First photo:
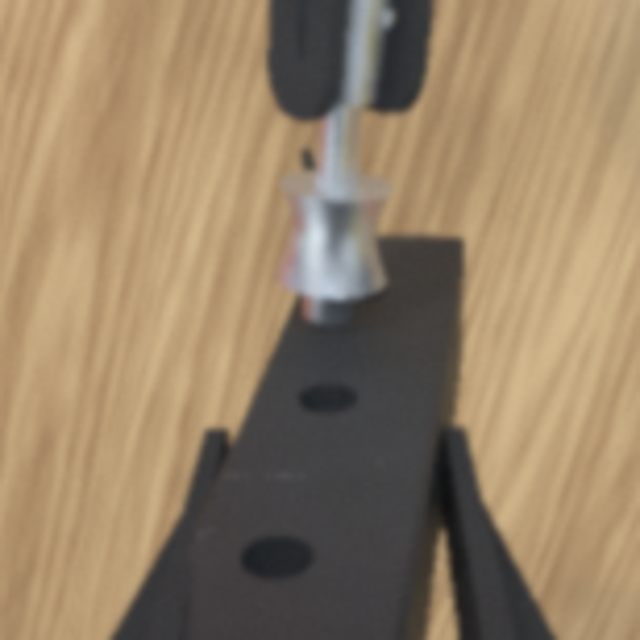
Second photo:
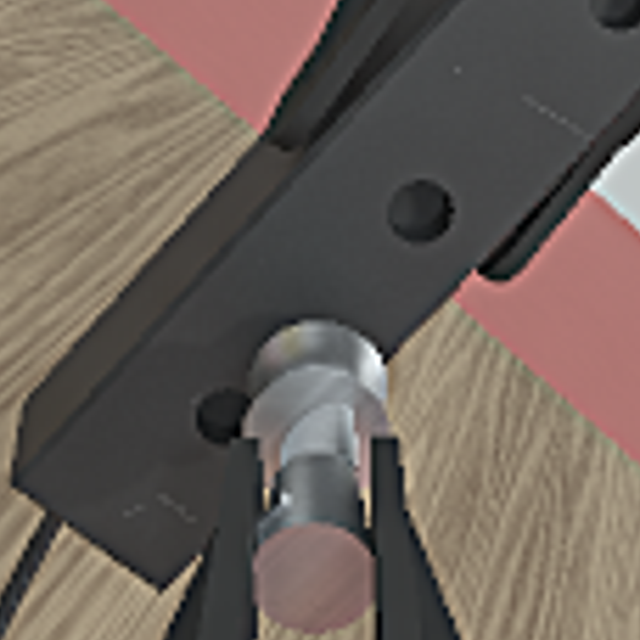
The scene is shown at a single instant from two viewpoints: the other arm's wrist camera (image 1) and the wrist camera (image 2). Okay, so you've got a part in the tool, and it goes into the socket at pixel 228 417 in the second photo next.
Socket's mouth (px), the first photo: (362,289)
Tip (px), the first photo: (327,315)
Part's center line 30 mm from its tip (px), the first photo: (343,93)
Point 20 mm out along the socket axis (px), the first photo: (359,155)
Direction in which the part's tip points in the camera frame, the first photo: [-0.07, 0.92, 0.40]
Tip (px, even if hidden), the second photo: (318,366)
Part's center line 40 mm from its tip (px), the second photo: (314,548)
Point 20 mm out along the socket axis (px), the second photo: (237,502)
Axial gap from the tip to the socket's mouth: 1.2 mm
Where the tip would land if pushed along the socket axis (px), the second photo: (317,361)
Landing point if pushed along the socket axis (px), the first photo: (328,324)
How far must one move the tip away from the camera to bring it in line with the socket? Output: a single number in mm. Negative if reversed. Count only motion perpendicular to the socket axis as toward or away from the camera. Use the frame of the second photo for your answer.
4.8
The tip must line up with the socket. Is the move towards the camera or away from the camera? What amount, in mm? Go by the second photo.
Away, 4.8 mm
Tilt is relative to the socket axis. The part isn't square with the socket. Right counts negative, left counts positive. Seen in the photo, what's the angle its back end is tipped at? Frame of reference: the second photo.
6°
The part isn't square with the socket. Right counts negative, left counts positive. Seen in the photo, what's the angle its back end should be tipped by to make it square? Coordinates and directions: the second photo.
-6°
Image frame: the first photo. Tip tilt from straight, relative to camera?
3° toward the camera.
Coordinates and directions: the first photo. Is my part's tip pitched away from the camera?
No.
